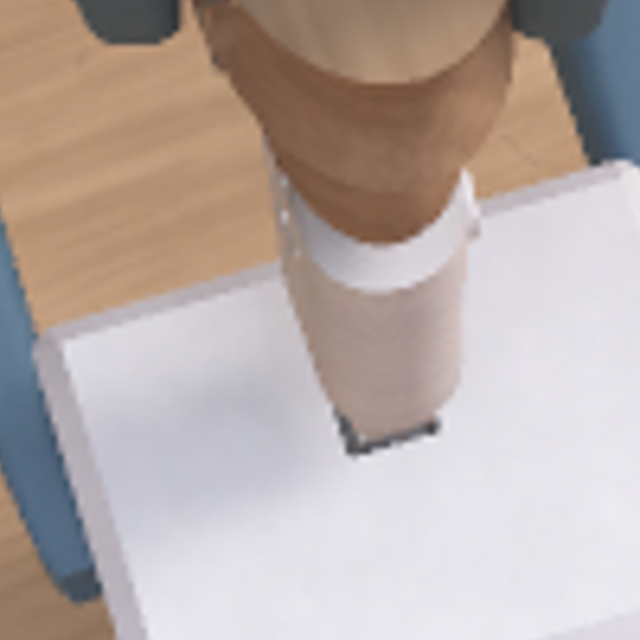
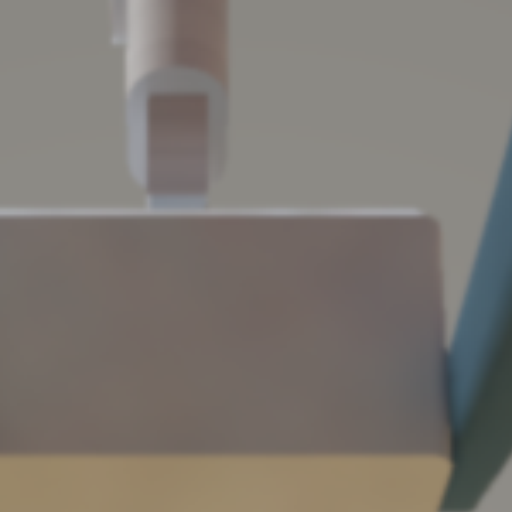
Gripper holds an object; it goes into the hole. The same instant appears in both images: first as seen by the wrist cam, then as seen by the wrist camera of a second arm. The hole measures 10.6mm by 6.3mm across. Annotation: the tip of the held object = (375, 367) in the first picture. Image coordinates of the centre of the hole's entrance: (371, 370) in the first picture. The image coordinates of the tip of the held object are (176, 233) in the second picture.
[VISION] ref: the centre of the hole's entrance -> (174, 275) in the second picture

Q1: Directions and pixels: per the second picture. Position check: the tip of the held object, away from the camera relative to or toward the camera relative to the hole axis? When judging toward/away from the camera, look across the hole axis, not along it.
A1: Away

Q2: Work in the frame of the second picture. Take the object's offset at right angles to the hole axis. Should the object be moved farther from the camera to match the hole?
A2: No
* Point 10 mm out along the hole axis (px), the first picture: (367, 313)
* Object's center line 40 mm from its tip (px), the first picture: (356, 77)
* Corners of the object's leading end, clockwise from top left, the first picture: (317, 314), (388, 292), (433, 419), (361, 443)
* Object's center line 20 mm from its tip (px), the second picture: (178, 36)
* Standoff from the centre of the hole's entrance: 5.5 mm
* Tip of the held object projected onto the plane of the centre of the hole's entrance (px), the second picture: (176, 289)
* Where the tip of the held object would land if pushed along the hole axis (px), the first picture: (377, 396)
